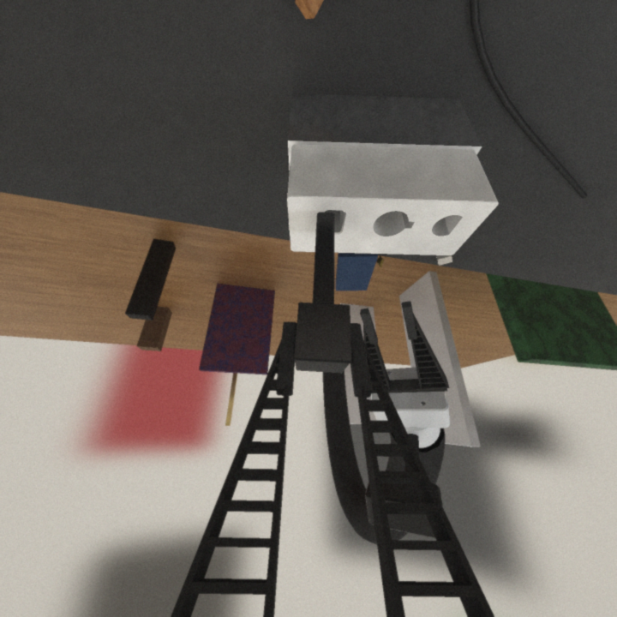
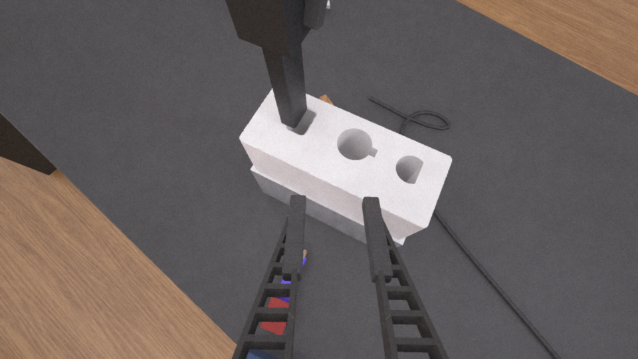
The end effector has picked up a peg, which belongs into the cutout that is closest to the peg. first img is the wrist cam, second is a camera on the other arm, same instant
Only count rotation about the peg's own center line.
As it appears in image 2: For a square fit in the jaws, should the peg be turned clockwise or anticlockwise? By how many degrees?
0 deg
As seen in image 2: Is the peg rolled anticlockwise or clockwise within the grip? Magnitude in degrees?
0 deg
